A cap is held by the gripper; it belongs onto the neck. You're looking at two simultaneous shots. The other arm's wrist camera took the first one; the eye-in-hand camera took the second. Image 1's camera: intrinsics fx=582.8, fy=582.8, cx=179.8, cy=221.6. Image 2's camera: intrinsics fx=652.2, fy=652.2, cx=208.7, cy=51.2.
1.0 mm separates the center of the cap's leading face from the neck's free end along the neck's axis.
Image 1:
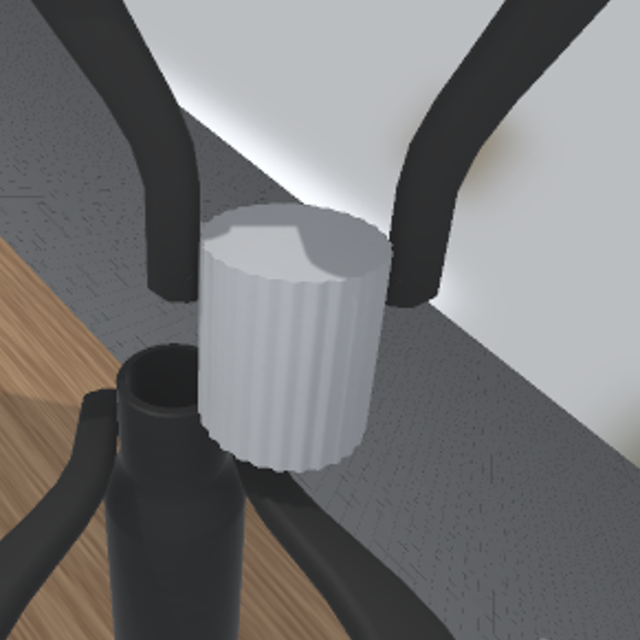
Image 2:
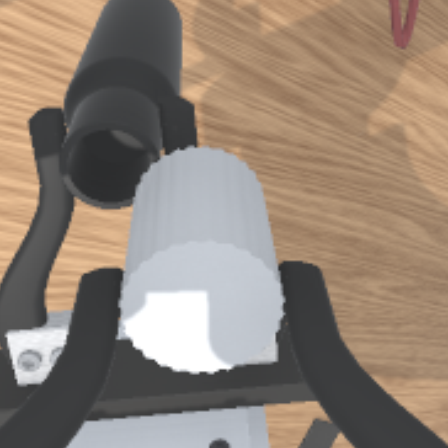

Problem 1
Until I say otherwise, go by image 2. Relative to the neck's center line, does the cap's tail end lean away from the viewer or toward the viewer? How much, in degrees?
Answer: 0°

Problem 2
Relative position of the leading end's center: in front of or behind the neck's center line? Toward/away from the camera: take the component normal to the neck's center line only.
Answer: behind

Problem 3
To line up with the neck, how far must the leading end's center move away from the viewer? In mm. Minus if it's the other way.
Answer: -6.6

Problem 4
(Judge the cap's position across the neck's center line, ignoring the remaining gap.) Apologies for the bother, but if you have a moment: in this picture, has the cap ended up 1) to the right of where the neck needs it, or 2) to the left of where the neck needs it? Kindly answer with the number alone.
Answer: 1

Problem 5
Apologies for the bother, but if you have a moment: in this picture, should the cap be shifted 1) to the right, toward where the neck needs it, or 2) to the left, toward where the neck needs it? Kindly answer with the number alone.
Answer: 2
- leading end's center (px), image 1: [280, 407]
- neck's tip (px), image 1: [173, 375]
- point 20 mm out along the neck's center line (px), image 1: [172, 280]
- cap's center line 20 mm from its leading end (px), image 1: [288, 305]
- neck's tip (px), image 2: [109, 167]
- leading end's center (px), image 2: [199, 203]
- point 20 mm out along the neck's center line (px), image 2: [96, 223]
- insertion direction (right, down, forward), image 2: [-0.03, -0.34, 0.94]
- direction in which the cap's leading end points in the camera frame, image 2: [-0.03, -0.34, 0.94]
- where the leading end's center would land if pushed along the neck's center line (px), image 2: [199, 201]
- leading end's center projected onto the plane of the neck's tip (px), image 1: [279, 412]

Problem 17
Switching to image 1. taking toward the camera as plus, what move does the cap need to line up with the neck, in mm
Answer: -8.2 mm

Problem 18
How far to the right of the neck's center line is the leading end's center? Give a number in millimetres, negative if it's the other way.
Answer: 18.9

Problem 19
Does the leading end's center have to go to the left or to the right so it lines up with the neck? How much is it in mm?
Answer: 18.9 mm left
